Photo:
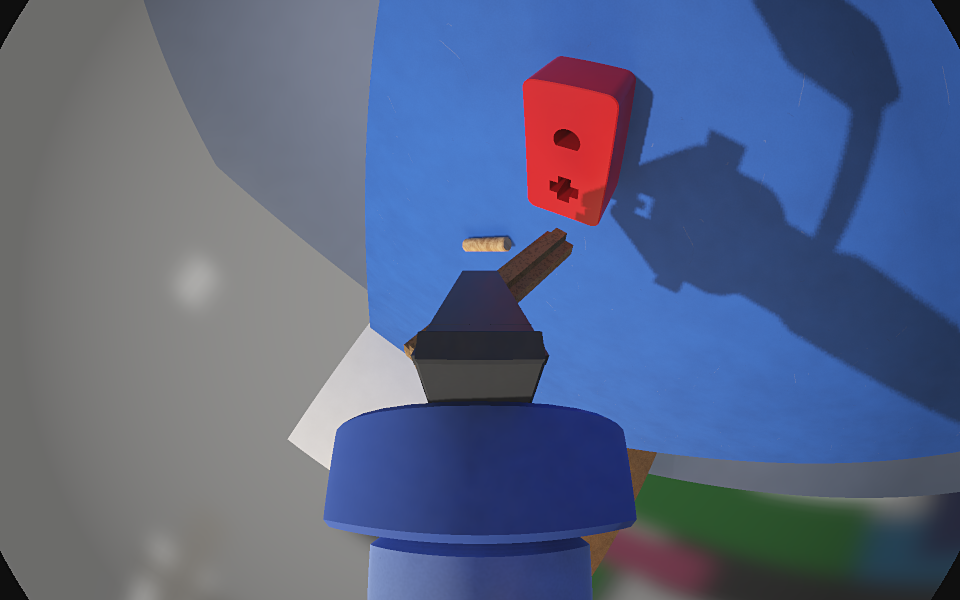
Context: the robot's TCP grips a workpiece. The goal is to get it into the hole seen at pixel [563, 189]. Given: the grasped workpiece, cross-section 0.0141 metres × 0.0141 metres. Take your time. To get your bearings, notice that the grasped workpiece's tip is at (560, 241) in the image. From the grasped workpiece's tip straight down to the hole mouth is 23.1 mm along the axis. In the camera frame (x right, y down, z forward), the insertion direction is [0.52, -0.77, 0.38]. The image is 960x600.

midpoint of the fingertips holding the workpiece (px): (479, 297)
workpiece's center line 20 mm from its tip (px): (534, 263)
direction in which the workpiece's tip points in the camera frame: [0.68, -0.56, 0.47]
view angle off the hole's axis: 44°
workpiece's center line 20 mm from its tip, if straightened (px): (541, 273)
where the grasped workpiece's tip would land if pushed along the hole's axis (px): (578, 209)
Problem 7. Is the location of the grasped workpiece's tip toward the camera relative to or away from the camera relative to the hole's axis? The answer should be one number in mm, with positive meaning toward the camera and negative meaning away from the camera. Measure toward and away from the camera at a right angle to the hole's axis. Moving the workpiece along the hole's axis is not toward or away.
-6.5
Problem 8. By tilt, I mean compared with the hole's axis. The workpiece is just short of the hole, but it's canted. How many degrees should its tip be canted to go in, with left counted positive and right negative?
+14°
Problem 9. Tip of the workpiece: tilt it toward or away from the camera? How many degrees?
Toward, 8°
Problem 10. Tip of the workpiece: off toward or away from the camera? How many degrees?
Away, 8°
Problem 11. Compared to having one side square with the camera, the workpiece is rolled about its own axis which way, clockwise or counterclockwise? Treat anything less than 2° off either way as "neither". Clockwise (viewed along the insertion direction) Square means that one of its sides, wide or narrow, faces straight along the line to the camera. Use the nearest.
counterclockwise
